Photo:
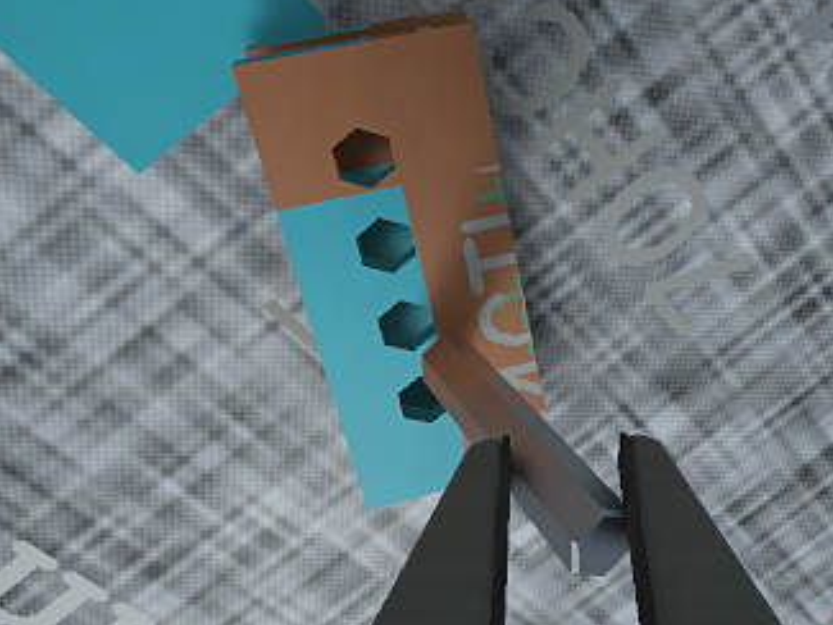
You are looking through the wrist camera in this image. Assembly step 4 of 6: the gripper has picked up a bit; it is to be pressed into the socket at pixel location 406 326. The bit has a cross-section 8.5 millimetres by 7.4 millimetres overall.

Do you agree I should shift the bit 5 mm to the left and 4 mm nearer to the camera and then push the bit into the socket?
Not yet. Tilt the bit's back end 18° to the left and 3° further from the camera, pivoting on its tip. Twist it 8° anticlockwise, as seen from its back end. Then make that move, and guide it straight in.
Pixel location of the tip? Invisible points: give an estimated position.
(445, 359)
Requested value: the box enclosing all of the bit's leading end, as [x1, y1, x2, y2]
[423, 337, 465, 380]
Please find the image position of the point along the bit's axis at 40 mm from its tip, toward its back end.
(590, 528)
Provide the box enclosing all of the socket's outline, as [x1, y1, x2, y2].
[378, 301, 435, 350]
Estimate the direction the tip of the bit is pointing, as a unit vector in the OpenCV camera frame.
[-0.51, -0.25, 0.82]
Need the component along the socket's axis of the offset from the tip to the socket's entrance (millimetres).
3 mm
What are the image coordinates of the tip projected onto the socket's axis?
(407, 338)
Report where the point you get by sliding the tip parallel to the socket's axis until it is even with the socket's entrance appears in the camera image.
(443, 347)
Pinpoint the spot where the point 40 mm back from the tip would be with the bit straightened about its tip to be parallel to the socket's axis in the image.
(471, 578)
